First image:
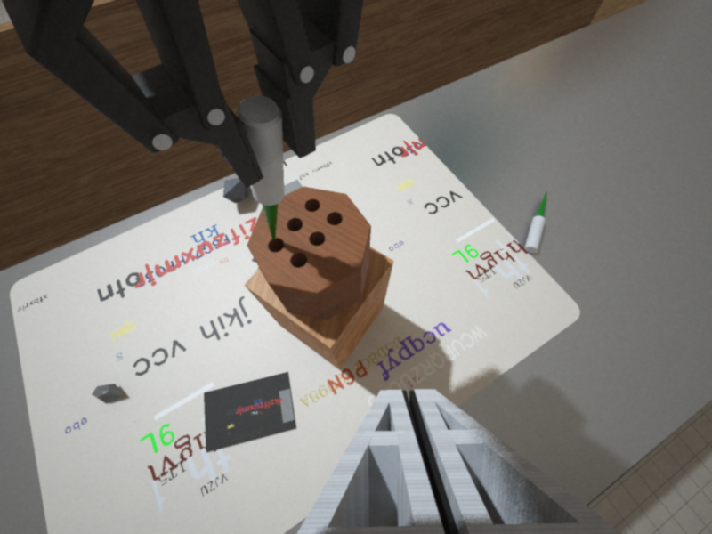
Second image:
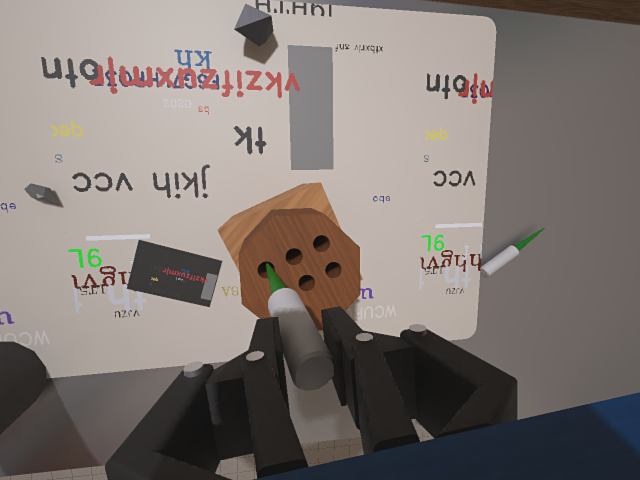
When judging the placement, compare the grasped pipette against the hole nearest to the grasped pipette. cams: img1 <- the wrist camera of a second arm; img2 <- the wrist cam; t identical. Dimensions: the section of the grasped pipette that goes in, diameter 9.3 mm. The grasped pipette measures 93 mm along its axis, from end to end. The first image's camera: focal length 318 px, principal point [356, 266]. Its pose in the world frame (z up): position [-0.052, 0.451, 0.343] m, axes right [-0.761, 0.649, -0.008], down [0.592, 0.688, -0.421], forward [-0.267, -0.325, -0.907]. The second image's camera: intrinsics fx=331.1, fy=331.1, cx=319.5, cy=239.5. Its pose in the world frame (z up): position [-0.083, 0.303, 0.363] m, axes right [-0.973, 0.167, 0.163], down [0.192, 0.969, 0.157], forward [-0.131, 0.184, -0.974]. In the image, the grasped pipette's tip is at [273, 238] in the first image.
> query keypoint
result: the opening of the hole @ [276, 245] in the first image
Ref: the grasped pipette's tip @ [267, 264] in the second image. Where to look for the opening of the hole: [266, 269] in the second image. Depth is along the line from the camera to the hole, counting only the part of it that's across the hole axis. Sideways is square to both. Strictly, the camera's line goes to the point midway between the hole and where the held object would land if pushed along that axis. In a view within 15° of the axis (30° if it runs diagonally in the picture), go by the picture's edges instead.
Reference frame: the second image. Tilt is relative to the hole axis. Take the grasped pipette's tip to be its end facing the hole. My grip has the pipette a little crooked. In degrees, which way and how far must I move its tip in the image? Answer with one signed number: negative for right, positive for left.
-8°
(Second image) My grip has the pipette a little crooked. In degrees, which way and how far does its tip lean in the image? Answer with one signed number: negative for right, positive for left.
8°
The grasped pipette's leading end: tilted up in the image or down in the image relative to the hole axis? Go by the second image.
up
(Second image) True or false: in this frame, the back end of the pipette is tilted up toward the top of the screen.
False
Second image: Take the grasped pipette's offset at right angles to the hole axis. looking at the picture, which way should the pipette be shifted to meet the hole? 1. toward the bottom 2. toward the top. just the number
1
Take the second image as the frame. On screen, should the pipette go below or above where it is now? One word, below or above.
below
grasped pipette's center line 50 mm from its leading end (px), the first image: [268, 188]
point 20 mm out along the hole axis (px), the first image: [267, 227]
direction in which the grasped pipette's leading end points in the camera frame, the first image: [-0.18, 0.37, 0.91]
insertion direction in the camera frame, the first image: [0.01, 0.42, 0.91]
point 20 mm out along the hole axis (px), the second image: [266, 279]
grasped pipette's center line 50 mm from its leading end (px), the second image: [285, 306]
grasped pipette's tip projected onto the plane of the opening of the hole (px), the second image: [267, 264]
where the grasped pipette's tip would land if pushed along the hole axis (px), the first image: [274, 240]
